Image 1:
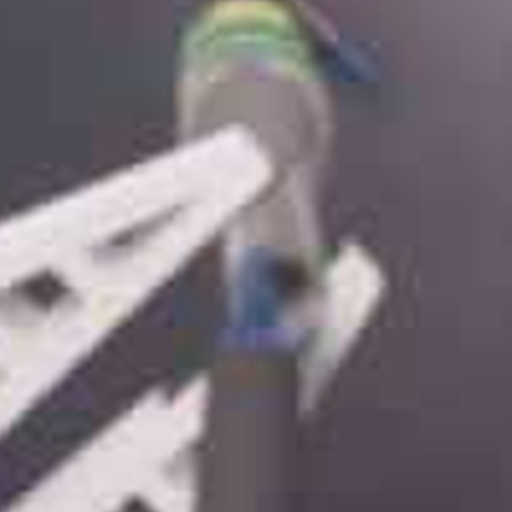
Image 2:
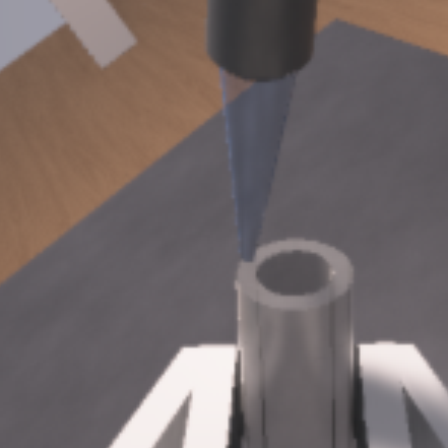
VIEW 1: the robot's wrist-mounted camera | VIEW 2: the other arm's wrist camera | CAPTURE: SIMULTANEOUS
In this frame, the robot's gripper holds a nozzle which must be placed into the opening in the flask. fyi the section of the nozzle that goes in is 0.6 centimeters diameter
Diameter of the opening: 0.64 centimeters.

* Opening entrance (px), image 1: [278, 288]
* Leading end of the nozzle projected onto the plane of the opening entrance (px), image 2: [247, 264]

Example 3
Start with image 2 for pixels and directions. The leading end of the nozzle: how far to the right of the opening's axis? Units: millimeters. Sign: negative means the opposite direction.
-3.9

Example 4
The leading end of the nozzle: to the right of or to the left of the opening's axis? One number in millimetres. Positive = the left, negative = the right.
3.9
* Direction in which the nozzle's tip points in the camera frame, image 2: [-0.07, 0.87, 0.49]
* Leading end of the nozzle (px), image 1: [259, 253]
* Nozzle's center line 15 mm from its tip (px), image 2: [256, 110]

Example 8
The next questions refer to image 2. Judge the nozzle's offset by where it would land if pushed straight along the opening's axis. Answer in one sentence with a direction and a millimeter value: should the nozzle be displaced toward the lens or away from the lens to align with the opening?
It should be displaced 1.4 mm toward the lens.

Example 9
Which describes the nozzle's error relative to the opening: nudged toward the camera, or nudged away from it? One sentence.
It's nudged away from the camera.

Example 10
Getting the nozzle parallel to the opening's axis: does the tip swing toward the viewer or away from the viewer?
Toward

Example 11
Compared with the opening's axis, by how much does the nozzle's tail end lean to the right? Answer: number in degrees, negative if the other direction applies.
5

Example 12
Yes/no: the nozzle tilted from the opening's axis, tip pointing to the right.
No
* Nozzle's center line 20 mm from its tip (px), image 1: [252, 374]
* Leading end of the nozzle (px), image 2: [247, 257]
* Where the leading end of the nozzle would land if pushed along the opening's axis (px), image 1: [259, 250]
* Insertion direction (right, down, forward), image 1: [-0.01, -0.37, 0.93]
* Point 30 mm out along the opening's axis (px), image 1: [297, 425]
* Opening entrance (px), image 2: [294, 272]

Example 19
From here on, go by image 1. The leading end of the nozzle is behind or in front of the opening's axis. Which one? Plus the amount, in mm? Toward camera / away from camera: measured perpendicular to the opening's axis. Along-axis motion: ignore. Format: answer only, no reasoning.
In front, 3.9 mm

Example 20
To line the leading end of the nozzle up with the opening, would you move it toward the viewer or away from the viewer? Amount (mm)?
Away, 3.9 mm
